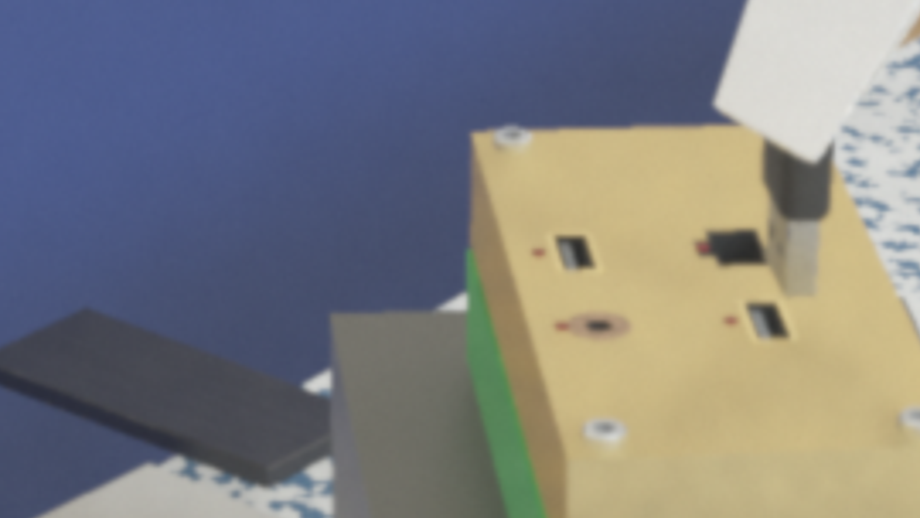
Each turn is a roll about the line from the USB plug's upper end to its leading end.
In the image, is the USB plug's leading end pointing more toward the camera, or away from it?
away

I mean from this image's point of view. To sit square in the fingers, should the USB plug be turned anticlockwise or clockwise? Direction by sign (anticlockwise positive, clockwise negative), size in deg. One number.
-31
